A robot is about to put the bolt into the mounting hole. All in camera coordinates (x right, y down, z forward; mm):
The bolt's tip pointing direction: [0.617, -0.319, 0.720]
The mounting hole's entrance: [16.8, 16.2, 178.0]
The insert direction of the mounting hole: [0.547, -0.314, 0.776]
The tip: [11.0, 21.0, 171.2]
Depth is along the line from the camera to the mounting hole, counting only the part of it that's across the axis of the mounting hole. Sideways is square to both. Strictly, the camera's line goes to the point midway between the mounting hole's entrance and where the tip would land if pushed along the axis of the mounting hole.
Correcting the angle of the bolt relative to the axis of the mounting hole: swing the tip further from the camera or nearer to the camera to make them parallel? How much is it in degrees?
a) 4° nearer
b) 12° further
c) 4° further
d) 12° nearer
c
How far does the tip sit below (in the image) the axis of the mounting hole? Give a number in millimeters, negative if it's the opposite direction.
1
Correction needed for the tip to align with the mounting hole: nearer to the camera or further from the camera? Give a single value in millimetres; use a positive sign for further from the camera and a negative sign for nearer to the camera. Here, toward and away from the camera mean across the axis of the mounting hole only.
-2
